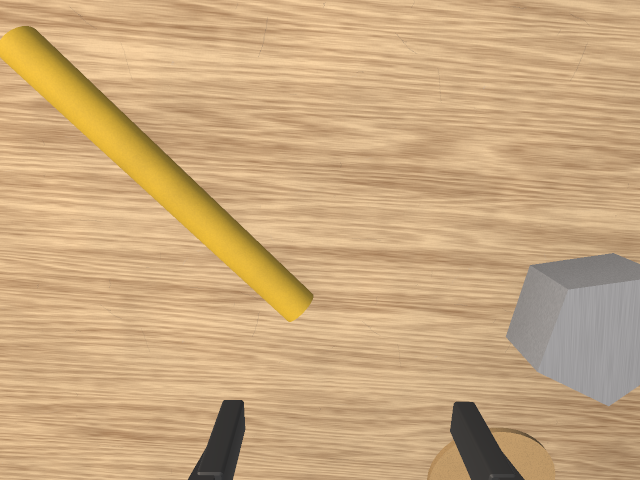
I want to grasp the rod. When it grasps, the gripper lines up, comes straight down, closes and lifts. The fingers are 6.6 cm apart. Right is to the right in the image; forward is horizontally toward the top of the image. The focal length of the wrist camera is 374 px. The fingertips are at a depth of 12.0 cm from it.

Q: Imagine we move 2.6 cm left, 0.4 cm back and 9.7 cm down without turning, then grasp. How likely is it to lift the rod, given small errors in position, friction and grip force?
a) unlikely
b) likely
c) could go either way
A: c

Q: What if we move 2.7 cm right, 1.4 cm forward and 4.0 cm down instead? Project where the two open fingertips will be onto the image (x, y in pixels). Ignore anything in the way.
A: (326, 314) and (485, 316)

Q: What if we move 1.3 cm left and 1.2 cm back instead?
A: (206, 445) and (407, 446)
